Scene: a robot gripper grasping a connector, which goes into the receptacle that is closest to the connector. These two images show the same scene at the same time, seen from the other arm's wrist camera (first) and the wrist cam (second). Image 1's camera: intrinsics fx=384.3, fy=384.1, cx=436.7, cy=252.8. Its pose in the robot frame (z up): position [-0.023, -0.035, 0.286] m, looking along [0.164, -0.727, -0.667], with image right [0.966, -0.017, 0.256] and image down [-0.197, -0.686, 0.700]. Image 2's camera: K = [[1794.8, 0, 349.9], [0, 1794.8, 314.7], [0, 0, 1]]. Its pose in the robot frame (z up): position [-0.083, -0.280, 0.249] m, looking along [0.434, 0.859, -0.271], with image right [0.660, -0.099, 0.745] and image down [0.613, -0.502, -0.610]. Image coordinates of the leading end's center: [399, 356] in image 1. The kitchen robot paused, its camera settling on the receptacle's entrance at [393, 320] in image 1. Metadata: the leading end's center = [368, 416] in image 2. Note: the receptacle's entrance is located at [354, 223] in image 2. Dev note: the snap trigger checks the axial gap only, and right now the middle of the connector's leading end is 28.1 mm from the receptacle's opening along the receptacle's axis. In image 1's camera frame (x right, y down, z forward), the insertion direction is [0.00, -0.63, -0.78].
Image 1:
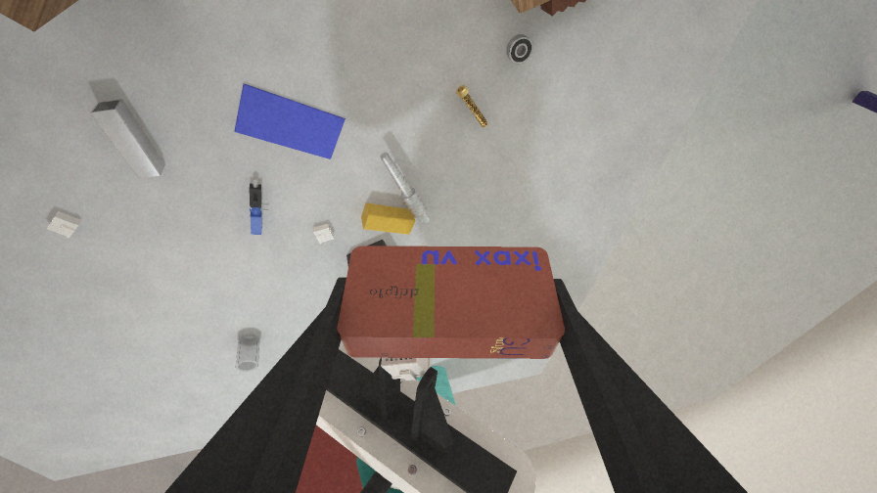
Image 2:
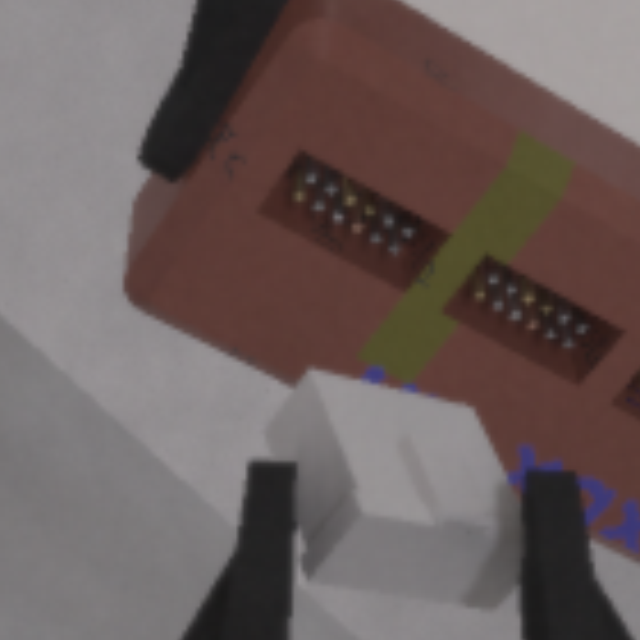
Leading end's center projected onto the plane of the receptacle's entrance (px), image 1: [392, 320]
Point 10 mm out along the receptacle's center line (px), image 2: [359, 285]
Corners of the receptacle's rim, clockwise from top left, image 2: [300, 149], [452, 234], [405, 293], [255, 211]
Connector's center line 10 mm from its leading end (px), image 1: [408, 365]
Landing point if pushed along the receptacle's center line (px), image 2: [352, 222]

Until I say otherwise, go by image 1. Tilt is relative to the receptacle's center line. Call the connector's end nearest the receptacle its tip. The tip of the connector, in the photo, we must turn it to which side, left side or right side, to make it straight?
right

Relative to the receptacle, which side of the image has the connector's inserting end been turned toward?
Left

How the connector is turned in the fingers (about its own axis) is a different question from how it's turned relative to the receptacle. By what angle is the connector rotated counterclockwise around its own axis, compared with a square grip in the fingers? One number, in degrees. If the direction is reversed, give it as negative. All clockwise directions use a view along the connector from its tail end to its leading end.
-32
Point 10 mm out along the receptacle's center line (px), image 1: [395, 334]
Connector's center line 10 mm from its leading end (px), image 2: [412, 518]

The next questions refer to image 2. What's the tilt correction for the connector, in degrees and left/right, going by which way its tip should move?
14° right

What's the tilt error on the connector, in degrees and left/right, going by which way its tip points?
14° left
